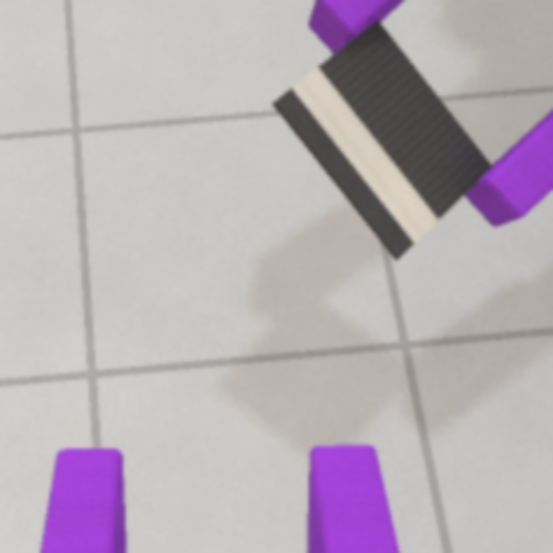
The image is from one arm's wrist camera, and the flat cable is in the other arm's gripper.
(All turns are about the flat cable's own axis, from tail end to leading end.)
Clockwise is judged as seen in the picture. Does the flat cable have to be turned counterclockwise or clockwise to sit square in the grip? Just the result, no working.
Counterclockwise
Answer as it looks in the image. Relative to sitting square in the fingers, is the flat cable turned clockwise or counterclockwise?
Clockwise
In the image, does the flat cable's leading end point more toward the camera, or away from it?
Toward
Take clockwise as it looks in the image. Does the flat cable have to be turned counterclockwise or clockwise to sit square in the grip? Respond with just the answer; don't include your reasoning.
Counterclockwise
